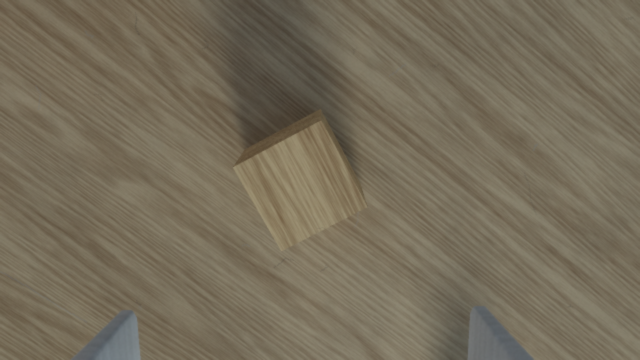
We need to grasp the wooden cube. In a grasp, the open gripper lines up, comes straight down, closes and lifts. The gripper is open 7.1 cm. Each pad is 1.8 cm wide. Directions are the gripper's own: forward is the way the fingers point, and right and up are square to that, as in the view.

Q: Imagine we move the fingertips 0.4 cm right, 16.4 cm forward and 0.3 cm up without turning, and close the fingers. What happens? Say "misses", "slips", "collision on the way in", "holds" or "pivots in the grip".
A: collision on the way in

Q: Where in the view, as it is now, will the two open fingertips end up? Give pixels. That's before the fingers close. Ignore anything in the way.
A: [245, 171] and [391, 169]
